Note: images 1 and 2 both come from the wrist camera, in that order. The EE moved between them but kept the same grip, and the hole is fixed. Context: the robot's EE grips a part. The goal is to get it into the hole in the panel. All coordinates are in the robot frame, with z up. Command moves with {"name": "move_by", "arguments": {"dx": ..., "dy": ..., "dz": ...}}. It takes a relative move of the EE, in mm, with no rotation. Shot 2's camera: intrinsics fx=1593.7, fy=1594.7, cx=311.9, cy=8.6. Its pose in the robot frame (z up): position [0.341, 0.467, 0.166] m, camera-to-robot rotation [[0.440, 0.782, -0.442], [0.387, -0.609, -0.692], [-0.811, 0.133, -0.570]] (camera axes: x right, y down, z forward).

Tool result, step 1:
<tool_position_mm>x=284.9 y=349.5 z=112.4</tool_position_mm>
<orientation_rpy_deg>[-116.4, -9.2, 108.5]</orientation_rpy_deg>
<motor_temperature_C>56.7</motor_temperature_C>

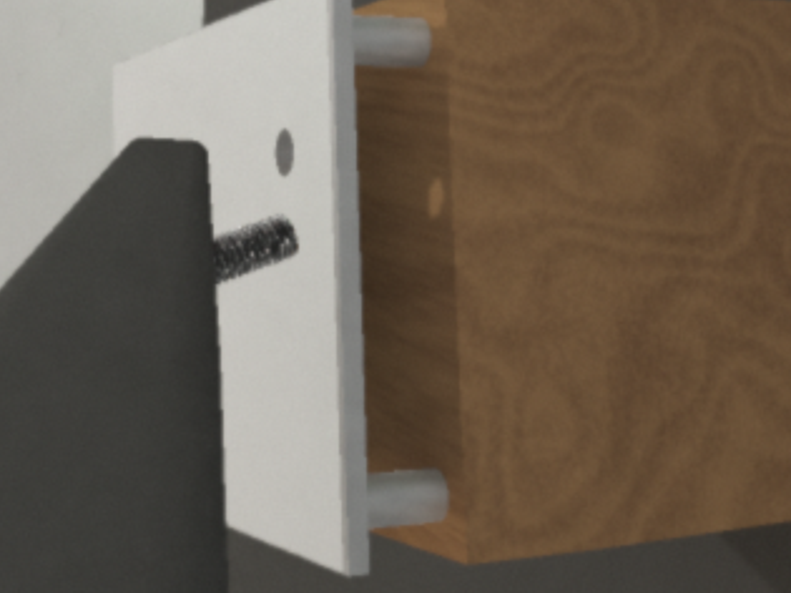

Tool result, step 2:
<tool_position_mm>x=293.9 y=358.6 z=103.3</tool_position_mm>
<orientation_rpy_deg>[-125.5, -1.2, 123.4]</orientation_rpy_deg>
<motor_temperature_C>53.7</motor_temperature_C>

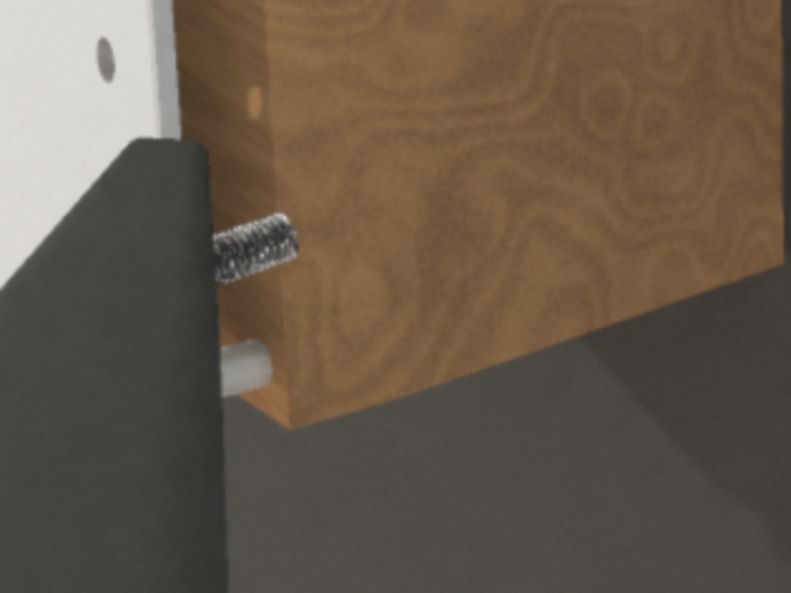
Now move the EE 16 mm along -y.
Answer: {"name": "move_by", "arguments": {"dx": 0.0, "dy": -16.0, "dz": 0.0}}

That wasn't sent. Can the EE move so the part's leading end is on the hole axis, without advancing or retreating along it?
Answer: {"name": "move_by", "arguments": {"dx": -33.0, "dy": -21.1, "dz": -3.8}}
